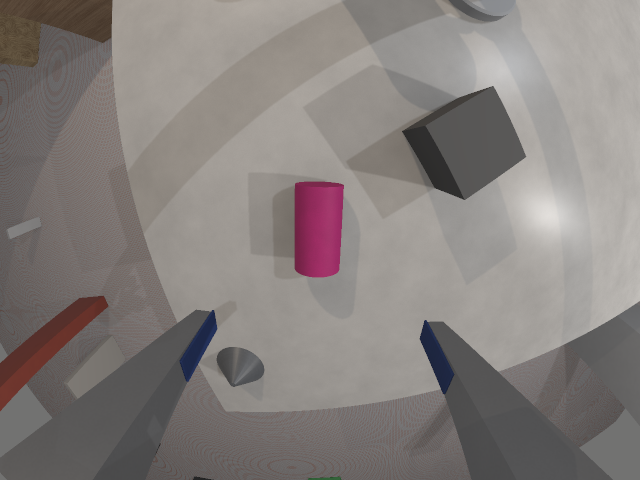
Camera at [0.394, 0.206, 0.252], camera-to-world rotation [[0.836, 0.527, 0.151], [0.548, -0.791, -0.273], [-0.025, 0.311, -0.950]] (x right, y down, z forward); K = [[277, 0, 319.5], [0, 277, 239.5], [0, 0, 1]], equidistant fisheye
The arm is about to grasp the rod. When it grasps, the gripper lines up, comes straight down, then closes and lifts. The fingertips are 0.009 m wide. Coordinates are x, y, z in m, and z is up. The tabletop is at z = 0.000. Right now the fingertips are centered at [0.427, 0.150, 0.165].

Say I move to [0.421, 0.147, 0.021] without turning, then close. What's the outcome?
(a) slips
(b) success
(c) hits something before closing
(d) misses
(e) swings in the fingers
b

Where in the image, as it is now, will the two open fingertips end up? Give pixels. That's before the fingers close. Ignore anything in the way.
[268, 225] and [363, 229]

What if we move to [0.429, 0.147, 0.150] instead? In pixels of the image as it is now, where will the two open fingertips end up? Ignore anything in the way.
[227, 309] and [410, 317]

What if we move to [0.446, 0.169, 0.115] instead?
[292, 261] and [440, 267]

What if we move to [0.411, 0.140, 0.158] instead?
[182, 307] and [374, 322]

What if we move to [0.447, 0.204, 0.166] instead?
[332, 242] and [532, 251]
